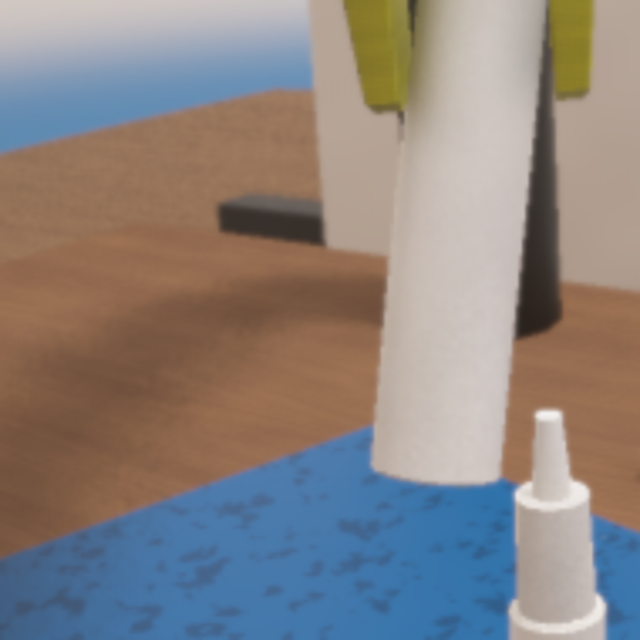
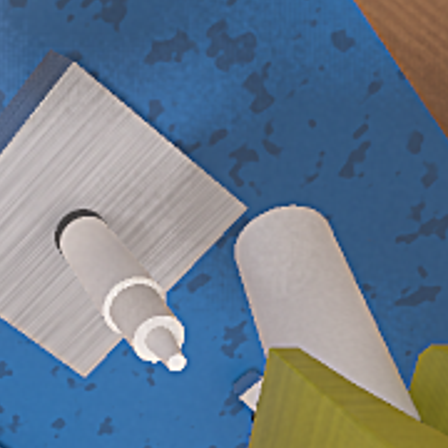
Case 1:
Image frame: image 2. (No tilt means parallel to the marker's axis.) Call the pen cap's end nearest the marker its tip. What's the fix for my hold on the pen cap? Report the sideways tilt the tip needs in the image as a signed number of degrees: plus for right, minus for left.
-8°

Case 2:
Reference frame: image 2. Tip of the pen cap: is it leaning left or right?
Right.

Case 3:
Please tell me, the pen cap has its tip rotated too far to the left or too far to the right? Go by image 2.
Too far to the right.

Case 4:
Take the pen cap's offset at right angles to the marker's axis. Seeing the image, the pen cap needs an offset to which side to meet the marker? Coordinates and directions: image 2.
The left

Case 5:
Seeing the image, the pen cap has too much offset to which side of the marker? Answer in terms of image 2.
The right

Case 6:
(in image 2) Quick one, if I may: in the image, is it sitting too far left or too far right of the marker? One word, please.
right

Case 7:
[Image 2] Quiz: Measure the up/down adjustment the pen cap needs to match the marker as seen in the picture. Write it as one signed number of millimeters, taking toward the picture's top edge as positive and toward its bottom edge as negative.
-20.9 mm

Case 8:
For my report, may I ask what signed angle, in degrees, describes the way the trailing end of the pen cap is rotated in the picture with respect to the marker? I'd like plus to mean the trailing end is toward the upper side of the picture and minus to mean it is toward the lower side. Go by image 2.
-15°

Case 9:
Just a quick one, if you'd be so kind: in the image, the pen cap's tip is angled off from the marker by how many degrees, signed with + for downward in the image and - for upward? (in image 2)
-15°
